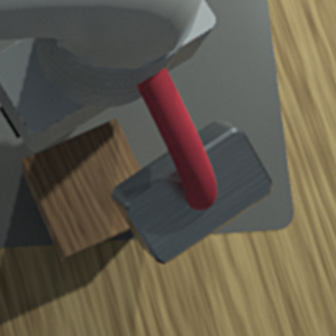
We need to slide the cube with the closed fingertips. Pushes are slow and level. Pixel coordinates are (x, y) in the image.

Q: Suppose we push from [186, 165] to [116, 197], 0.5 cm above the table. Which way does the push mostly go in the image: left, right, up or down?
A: left

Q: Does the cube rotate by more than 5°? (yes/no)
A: yes
